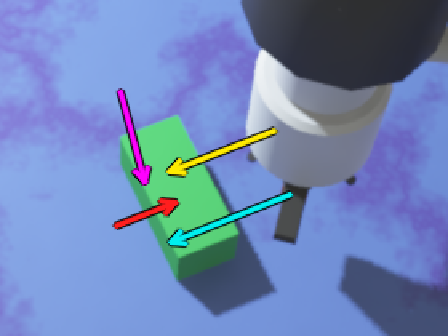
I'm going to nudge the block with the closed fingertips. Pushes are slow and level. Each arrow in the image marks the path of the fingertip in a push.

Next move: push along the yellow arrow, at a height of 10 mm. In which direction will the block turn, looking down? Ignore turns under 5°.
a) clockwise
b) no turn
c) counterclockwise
c
